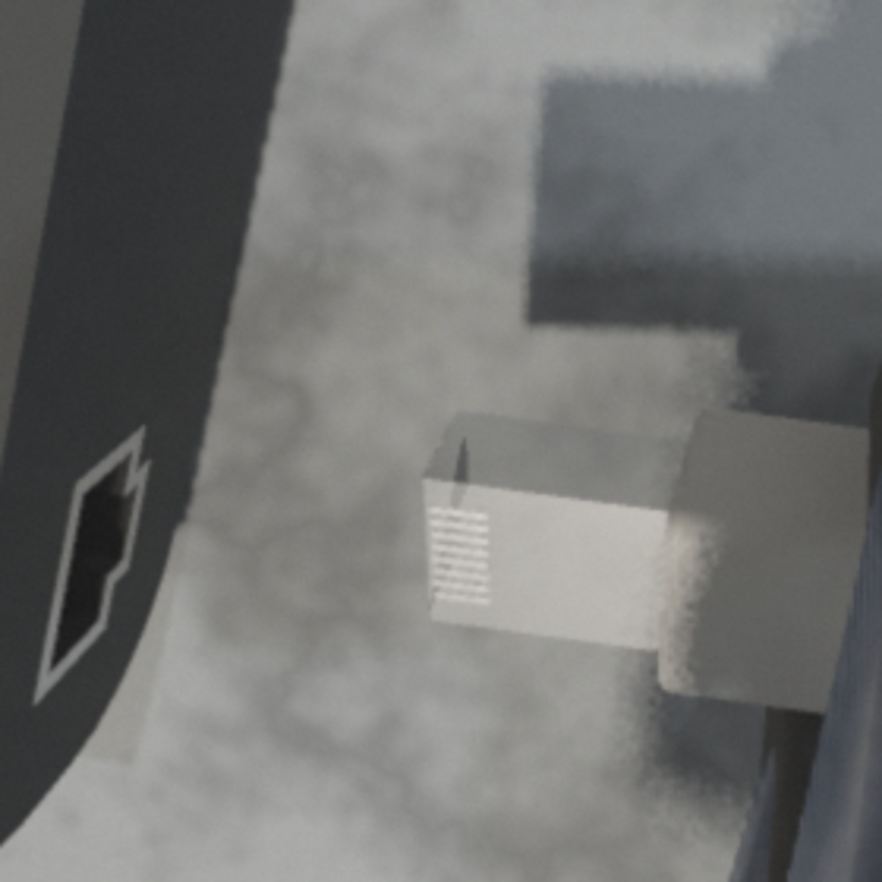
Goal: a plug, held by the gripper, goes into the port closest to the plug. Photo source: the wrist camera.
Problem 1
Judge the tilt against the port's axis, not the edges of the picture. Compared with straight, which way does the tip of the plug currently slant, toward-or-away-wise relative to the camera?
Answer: Away from the camera

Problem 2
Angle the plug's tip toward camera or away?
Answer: toward

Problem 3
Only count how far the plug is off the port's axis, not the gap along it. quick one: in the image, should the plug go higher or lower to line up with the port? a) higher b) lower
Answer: b

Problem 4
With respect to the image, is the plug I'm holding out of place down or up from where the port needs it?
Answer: up

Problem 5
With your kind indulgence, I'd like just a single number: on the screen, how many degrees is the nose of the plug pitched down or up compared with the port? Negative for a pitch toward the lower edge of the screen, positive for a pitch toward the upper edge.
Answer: -5°
